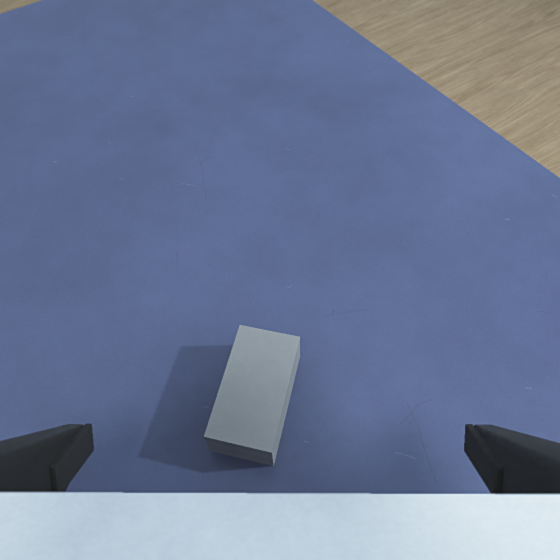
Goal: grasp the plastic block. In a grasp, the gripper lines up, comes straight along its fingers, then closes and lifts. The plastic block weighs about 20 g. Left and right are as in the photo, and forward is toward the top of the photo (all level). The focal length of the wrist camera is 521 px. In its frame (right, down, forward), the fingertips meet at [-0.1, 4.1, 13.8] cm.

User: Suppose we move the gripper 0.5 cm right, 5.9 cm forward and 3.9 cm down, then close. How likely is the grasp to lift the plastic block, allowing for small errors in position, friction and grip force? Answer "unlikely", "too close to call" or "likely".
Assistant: unlikely
